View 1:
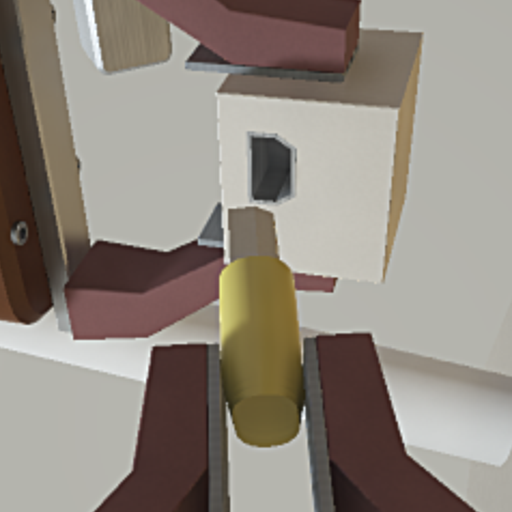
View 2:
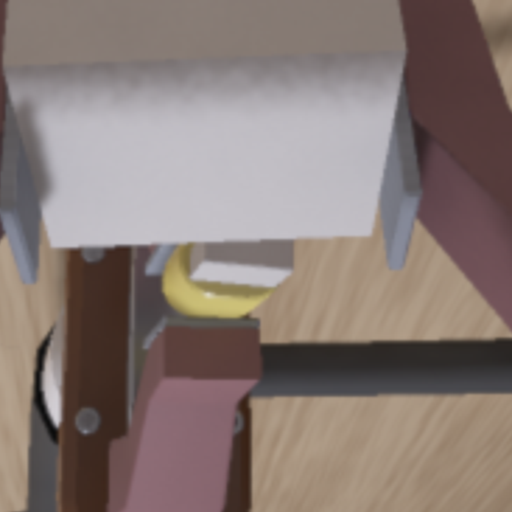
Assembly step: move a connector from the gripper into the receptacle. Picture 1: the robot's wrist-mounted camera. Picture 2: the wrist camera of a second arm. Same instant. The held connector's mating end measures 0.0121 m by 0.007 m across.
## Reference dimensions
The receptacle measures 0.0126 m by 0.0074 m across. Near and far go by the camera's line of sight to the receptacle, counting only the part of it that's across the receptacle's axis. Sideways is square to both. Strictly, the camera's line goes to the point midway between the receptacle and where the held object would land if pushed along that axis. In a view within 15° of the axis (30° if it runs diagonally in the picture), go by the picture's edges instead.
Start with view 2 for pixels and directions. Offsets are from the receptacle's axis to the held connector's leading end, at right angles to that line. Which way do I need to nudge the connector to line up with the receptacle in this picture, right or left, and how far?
Left, 0.9 mm

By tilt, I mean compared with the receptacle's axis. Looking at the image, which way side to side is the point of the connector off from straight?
Right

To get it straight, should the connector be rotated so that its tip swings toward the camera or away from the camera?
Away from the camera

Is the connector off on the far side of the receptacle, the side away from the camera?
Yes

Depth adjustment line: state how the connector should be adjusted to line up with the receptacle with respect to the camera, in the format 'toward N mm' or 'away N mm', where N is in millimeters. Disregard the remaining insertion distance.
toward 2.8 mm
